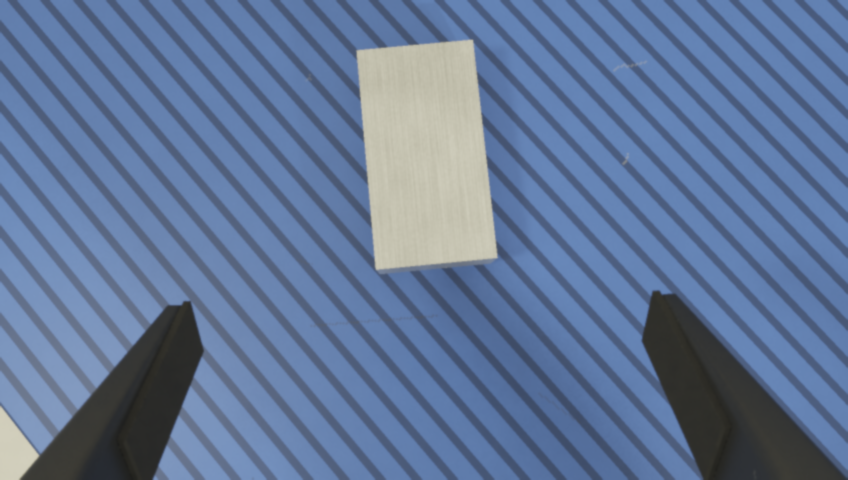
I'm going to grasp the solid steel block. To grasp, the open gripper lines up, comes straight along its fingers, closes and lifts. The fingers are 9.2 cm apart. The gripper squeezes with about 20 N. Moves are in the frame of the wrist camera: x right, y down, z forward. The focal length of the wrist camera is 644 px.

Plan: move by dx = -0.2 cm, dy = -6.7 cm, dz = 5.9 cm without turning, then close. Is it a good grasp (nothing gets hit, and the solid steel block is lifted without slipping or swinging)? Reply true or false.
false

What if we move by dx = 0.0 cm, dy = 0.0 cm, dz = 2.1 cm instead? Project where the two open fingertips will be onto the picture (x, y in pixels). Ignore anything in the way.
[228, 314] and [616, 305]

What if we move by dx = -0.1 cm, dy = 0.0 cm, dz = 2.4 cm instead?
[229, 312] and [609, 304]

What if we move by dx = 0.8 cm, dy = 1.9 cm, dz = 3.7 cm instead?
[279, 380] and [629, 372]

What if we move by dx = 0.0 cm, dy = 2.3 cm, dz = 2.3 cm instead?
[231, 409] and [613, 401]

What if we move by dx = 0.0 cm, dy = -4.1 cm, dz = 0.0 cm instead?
[198, 125] and [646, 116]
